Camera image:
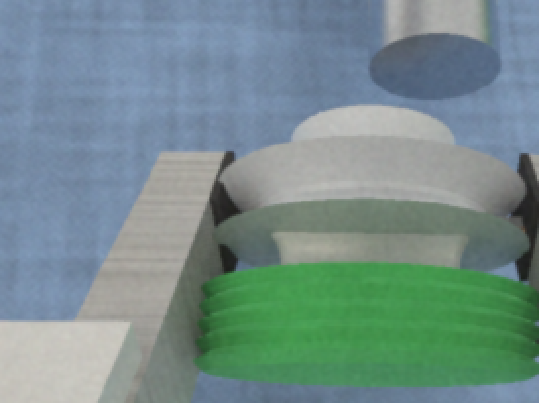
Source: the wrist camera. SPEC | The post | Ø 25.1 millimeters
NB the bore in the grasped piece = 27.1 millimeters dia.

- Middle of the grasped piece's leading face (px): (373, 143)
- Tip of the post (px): (434, 70)
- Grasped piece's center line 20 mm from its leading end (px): (371, 244)
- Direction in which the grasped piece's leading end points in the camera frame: [0.02, -0.94, 0.34]
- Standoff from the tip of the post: 13 mm
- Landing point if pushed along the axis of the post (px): (374, 81)
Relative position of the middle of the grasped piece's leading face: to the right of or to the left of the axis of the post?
Left
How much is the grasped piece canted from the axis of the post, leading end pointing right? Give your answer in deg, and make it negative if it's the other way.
1
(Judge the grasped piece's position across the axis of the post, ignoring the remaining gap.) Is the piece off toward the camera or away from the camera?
away from the camera
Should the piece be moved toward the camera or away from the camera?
toward the camera
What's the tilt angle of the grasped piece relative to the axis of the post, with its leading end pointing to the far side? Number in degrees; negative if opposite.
2
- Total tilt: 2°
